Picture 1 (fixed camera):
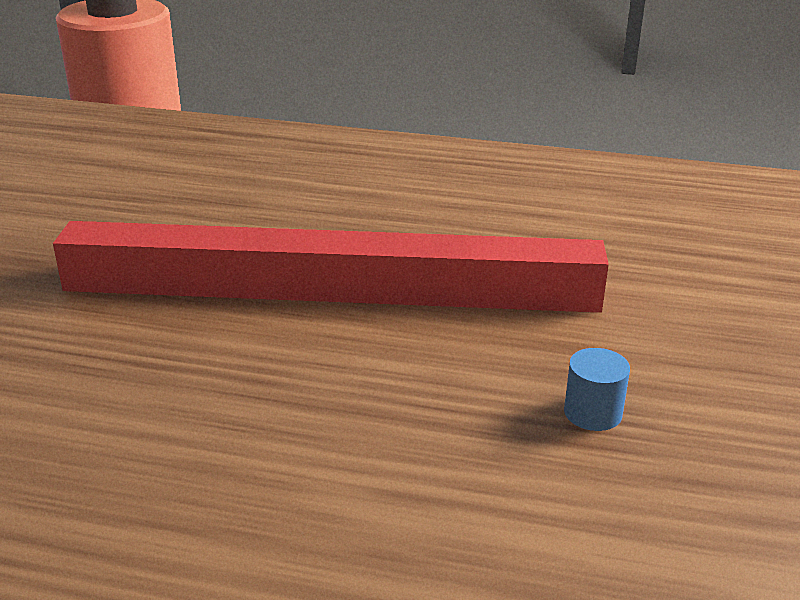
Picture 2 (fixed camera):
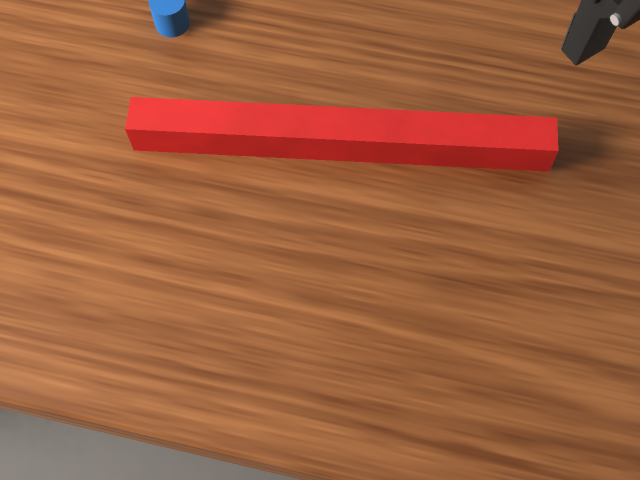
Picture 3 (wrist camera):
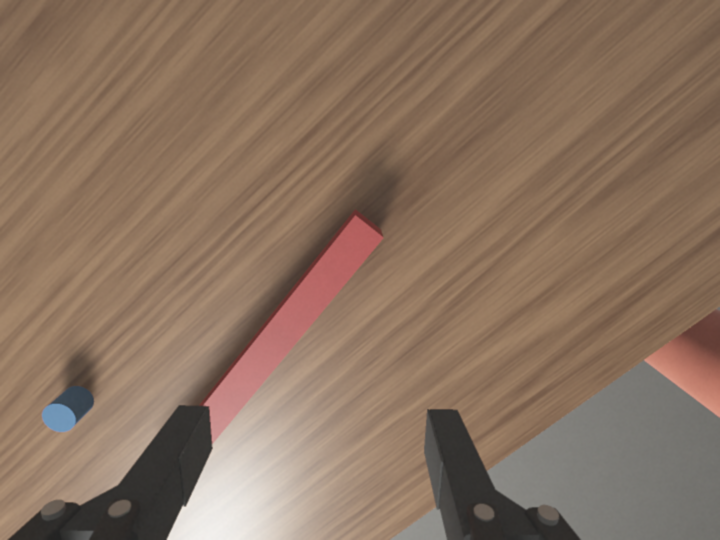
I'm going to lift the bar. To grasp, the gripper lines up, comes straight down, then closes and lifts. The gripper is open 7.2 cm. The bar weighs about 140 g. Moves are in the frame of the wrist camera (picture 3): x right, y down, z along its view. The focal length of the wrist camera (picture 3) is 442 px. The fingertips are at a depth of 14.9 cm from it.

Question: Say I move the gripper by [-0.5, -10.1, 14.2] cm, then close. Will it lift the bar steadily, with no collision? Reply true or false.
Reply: false
